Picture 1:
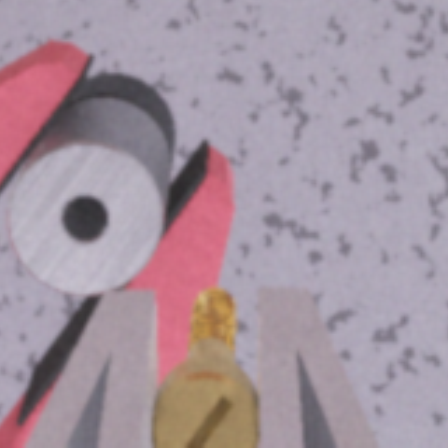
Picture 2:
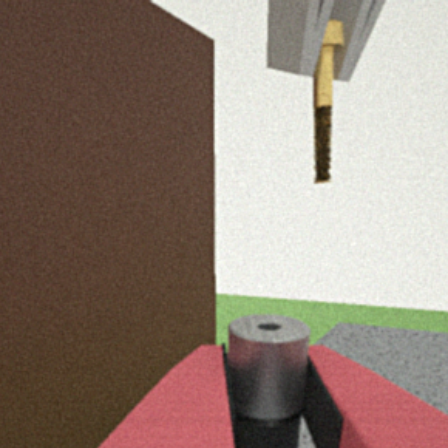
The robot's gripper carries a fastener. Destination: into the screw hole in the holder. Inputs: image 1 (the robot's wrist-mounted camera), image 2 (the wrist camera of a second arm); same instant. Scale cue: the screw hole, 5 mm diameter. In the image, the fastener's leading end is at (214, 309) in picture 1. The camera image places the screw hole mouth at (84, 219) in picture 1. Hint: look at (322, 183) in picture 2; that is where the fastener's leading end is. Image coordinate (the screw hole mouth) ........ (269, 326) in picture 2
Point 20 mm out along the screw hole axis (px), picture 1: (59, 296)
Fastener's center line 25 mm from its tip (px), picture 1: (206, 417)
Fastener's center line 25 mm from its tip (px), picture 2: (323, 42)
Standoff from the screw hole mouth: 27.5 mm
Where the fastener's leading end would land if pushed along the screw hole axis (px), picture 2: (309, 311)
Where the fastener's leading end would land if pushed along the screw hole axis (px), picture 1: (219, 200)

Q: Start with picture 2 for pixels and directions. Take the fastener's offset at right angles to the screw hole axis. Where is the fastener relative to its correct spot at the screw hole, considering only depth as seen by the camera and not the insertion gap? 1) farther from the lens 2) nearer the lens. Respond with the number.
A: 1

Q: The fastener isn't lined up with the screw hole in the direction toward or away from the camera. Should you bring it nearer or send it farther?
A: Nearer

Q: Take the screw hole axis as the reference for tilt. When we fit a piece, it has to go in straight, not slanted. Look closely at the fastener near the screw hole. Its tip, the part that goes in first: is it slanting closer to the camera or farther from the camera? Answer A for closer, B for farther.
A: A

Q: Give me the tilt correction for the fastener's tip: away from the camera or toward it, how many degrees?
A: Away from the camera, 5°

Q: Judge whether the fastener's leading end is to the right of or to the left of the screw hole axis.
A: Right

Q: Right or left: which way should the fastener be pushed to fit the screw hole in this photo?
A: It should be pushed to the left.

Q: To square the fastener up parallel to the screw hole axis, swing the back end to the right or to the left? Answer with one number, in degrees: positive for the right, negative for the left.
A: 6

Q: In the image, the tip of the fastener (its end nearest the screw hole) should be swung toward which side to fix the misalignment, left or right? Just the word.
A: left
